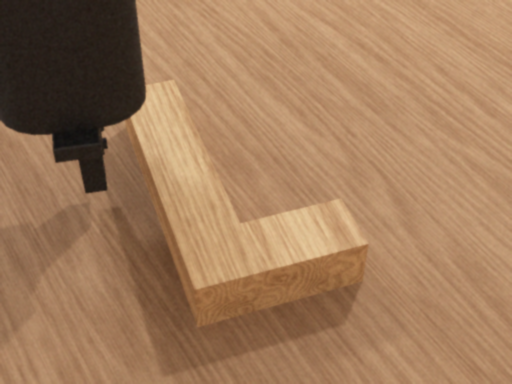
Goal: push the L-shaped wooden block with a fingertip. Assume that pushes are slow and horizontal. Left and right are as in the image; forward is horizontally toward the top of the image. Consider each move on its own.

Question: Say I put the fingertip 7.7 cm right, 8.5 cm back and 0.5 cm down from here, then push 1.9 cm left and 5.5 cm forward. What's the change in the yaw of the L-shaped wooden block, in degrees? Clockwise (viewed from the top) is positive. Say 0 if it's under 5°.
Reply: 0

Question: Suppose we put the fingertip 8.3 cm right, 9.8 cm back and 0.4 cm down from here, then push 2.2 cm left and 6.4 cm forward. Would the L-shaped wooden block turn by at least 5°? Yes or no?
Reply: No

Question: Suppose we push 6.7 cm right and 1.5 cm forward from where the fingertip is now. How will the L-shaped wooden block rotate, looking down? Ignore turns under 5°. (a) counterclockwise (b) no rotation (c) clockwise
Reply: c

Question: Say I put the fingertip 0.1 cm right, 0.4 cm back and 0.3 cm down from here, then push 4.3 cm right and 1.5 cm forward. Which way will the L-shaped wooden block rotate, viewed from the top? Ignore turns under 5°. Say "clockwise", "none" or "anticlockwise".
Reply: clockwise

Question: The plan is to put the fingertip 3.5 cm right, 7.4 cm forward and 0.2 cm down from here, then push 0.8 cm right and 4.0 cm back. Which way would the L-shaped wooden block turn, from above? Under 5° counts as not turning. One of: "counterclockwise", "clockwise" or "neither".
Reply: neither

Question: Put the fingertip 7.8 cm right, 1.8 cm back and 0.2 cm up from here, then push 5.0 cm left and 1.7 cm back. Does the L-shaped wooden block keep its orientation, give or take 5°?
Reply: No.

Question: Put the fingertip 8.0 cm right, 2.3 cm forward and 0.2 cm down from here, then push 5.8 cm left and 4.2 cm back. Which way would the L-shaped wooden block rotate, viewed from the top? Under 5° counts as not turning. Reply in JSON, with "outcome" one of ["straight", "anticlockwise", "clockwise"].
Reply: {"outcome": "anticlockwise"}

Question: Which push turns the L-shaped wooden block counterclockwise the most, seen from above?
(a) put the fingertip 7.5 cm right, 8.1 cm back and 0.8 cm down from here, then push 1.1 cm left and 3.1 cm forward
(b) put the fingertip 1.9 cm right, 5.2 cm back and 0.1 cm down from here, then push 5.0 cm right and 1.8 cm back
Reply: (b)

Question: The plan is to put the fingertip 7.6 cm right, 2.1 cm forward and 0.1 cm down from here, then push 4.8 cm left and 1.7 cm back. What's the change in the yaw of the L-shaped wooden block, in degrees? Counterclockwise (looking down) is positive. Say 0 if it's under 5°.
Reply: 22
